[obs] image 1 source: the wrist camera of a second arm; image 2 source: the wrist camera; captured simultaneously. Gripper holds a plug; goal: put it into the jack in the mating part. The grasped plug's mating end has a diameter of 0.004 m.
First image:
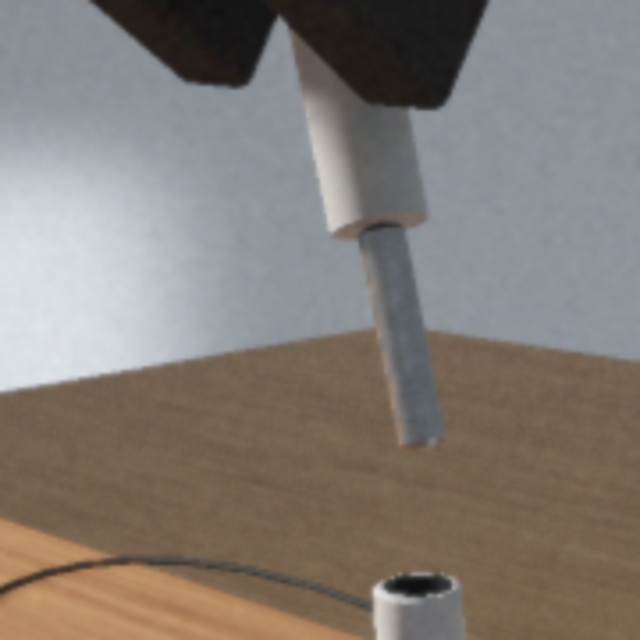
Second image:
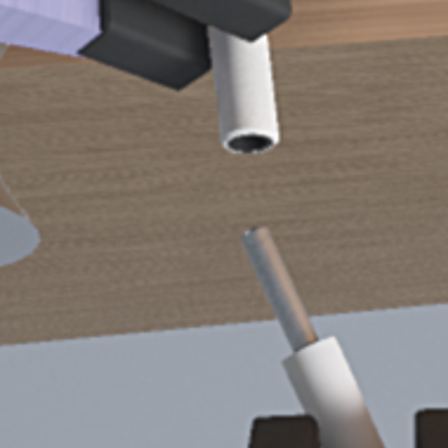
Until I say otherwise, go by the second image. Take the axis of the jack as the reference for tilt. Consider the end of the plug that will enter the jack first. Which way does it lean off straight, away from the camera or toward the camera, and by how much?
Toward the camera, 4°
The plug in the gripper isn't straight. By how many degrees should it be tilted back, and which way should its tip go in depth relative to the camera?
4°, tip away from the camera
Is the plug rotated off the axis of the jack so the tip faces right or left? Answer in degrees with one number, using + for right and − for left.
-18
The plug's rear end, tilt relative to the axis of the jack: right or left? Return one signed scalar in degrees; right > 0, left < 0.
18
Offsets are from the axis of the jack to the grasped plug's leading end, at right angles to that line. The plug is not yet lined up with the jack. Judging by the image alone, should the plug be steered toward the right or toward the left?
Toward the right
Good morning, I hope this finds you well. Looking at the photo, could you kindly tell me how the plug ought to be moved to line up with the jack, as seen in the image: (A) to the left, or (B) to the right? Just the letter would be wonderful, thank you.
B
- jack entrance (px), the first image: [418, 585]
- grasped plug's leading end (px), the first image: [424, 448]
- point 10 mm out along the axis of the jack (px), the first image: [413, 472]
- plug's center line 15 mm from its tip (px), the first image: [387, 264]
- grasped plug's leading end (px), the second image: [252, 230]
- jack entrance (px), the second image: [250, 143]
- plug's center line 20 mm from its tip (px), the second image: [314, 363]
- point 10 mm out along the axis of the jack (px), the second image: [258, 214]
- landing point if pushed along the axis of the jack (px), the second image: [242, 144]
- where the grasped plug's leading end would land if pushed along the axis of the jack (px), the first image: [429, 586]
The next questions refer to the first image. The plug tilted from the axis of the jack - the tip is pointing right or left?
right
